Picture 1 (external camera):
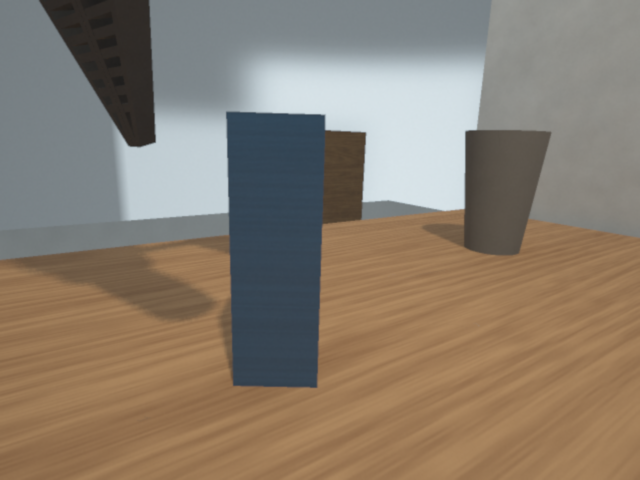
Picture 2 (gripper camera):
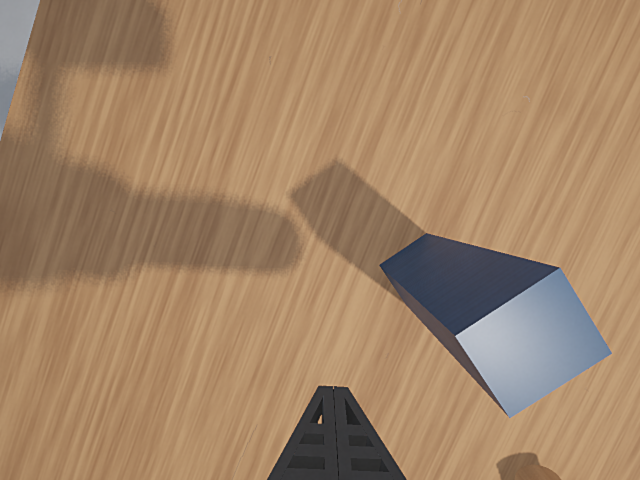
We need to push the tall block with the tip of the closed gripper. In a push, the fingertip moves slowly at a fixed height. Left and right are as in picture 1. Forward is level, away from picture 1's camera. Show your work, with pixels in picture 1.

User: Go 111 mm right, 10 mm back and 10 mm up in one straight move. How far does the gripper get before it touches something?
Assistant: Path of the gripper's tip: (142, 144) to (408, 127)
Height above the table: 96 mm to 106 mm
After 36 mm, a finger hits the tall block at (238, 115).
Answer: About 36 mm
